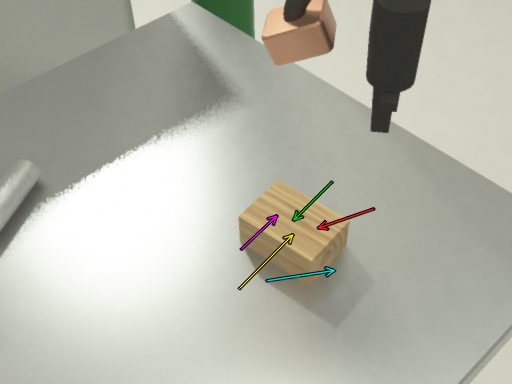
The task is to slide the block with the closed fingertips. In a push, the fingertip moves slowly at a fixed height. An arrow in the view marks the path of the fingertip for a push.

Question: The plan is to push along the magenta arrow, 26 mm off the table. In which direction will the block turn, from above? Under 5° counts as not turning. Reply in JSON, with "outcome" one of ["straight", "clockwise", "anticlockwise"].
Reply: {"outcome": "clockwise"}
